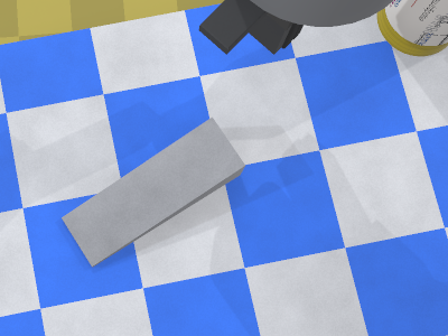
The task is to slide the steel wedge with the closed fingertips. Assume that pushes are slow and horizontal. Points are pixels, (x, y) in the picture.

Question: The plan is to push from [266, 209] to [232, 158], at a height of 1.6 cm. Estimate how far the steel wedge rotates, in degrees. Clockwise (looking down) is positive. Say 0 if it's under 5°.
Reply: -16
